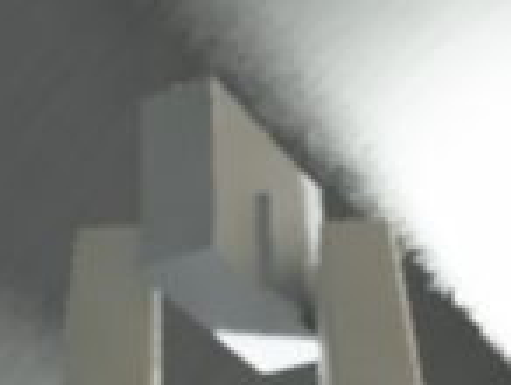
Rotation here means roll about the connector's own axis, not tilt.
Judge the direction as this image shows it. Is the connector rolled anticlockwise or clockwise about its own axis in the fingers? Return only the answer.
anticlockwise
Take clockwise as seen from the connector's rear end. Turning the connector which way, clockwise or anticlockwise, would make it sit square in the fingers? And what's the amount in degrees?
clockwise, 28 degrees
